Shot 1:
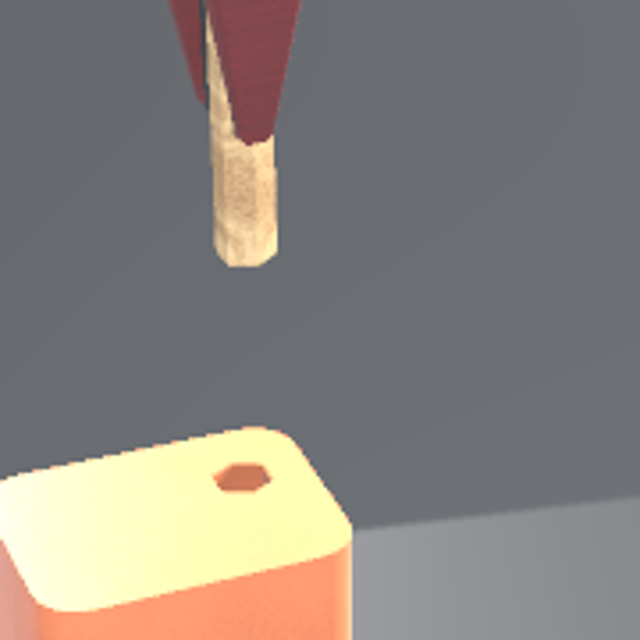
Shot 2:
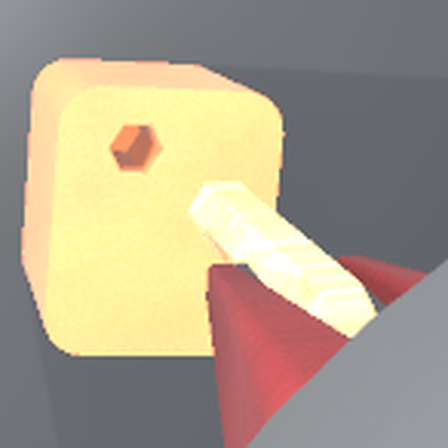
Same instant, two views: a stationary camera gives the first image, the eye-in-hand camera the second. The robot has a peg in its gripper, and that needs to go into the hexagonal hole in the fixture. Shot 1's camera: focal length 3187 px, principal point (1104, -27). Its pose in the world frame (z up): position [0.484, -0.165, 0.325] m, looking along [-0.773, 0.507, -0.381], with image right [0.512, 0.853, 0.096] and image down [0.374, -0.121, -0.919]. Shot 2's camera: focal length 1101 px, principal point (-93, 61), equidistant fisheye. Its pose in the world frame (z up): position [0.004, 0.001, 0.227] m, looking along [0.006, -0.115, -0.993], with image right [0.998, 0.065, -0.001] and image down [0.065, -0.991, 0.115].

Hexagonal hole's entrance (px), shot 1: (242, 477)
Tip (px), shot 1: (246, 255)
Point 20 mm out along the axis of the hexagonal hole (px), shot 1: (241, 369)
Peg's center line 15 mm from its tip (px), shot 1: (243, 171)
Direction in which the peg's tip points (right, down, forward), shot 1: [-0.08, 0.90, 0.43]
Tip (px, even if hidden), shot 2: (218, 208)
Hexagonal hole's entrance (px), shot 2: (137, 149)
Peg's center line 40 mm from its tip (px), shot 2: (330, 314)
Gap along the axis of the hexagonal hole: 42 mm
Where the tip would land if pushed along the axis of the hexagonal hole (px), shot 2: (153, 149)
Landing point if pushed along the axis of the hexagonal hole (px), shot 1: (248, 486)

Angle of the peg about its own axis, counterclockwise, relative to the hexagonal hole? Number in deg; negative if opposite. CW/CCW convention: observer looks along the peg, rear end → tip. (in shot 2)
4

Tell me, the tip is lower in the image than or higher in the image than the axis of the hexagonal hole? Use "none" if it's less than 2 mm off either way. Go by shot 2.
none

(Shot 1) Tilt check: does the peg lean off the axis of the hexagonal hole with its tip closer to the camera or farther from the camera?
Farther
